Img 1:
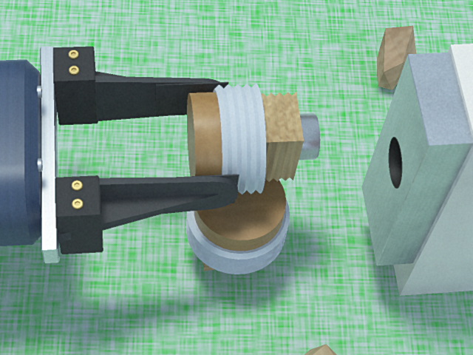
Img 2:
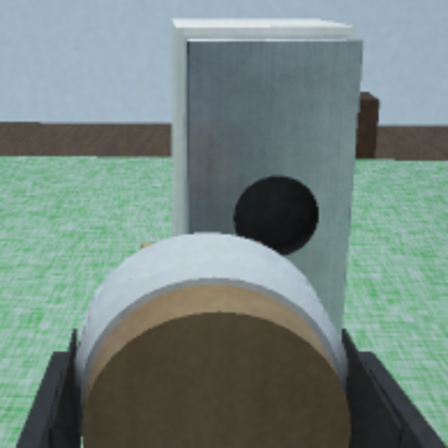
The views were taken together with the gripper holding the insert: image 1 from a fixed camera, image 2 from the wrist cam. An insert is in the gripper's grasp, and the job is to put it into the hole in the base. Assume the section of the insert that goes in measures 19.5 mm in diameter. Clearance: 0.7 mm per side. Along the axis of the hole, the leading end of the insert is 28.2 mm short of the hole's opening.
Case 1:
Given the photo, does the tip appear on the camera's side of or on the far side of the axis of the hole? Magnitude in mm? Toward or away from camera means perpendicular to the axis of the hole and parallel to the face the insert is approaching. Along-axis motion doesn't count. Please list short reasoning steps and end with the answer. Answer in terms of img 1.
Img 1: tip at (315, 136), hole at (395, 162)
Img 2: tip at (197, 300), hole at (276, 217)
Let g be the gap along the axis, d the offset away from img 1's camera, and s the offset downward in img 1
s ≈ -12.6 mm
In img 1 it looks 32.2 mm out along the axis: 0.97 g + 0.26 d = 32.2
In img 2 it looks -23.0 mm across the axis (right is positive): -0.86 d + 0.5 s = -23.0
Solving: g = 28.0 mm, d = 19.4 mm
Answer: 19.4 mm to the far side

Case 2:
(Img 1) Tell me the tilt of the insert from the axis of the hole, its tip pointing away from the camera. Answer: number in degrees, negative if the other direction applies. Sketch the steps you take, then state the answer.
If it were straight, the insert would be seen about 79° from end-on
It's seen about 79° from end-on
Its rear end leans 79 - 79 = 0°
Answer: 0

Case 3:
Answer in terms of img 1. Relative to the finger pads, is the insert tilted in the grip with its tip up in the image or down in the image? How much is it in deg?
0°
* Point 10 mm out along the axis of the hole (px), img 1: (370, 164)
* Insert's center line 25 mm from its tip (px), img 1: (256, 138)
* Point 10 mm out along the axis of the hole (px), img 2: (282, 229)
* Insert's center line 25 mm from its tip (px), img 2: (204, 352)
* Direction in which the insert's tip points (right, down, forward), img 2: [0.00, -0.28, 0.96]
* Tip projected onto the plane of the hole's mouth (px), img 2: (191, 255)
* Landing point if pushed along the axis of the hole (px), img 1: (381, 132)

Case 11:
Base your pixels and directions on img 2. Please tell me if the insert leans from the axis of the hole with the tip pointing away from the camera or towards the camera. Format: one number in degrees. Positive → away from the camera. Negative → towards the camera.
1
